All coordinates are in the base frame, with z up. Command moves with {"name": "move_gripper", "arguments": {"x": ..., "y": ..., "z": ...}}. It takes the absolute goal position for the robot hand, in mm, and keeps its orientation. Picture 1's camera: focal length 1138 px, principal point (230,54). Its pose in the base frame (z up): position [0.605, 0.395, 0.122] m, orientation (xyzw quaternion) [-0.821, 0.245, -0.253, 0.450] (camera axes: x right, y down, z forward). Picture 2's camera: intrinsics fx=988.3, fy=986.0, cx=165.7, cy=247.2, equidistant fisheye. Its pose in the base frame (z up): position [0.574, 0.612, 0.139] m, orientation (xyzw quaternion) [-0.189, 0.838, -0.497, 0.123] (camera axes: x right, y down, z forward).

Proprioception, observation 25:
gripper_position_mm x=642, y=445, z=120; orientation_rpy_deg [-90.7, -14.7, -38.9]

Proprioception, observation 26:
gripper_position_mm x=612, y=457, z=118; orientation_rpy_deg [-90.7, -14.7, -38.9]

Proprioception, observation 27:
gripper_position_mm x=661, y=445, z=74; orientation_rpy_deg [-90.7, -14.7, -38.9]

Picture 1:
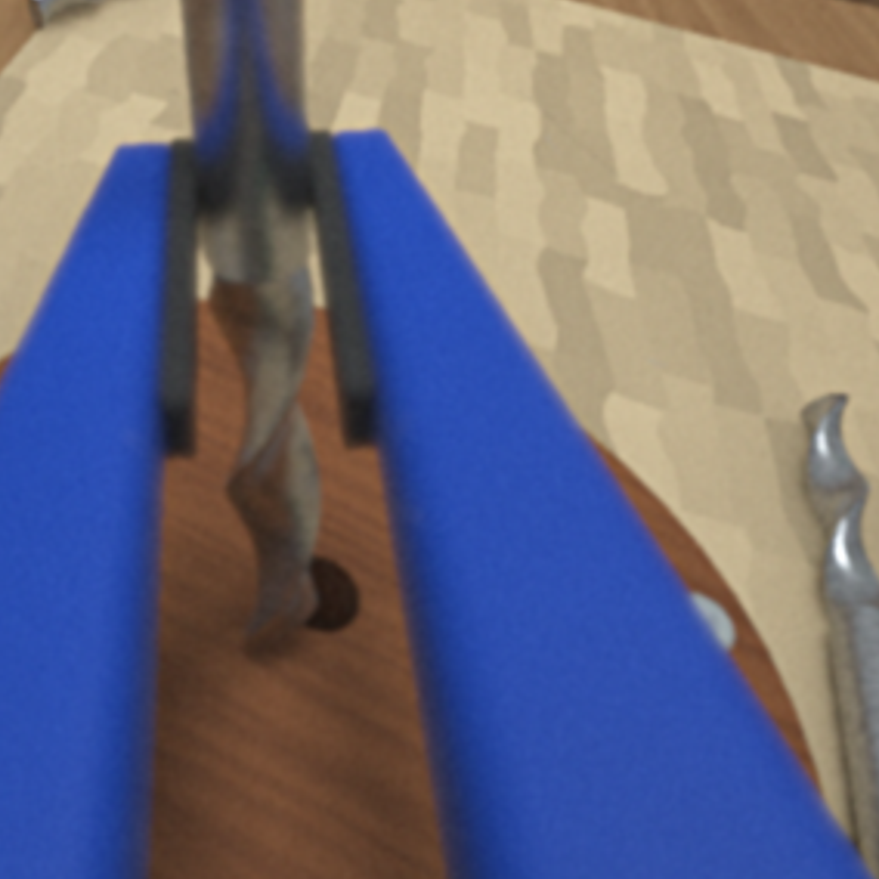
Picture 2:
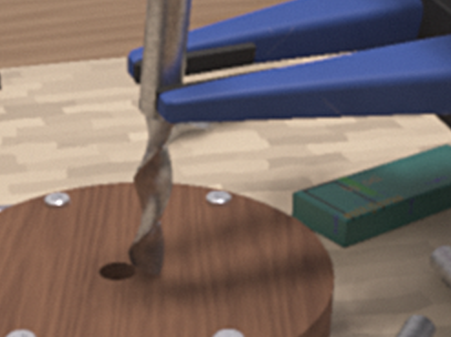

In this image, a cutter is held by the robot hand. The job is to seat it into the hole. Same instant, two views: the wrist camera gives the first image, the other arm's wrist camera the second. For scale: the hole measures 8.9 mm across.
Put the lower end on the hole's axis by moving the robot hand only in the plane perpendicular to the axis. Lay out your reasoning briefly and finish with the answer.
Now at x=661, y=445, z=74
Move by x=7, y=1, z=0
x: 661 + 7 = 668
y: 445 + 1 = 446
z: 74 + 0 = 74
Final answer: {"name": "move_gripper", "arguments": {"x": 668, "y": 446, "z": 74}}
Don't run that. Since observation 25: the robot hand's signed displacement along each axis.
x=19, y=0, z=-46
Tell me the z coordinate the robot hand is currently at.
74 mm
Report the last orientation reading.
[-90.7, -14.7, -38.9]
